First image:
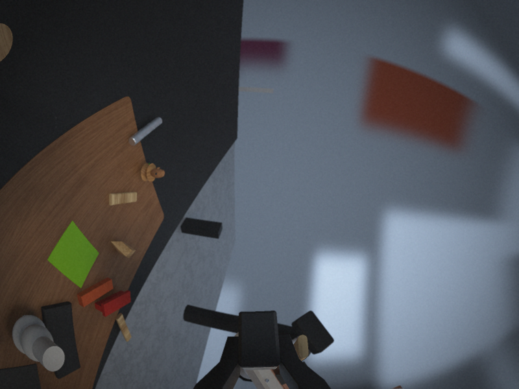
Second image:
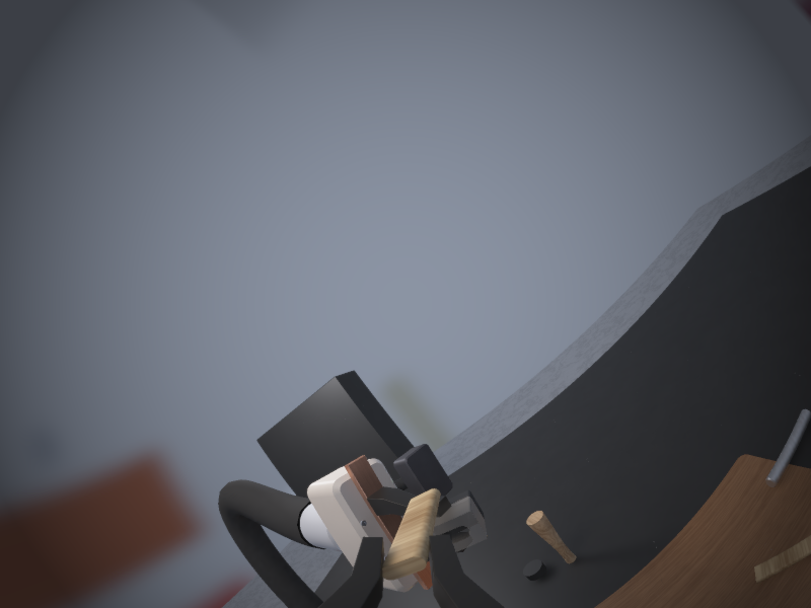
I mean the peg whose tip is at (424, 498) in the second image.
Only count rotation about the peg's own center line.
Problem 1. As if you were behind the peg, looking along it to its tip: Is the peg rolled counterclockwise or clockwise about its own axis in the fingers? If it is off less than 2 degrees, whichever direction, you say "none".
counterclockwise
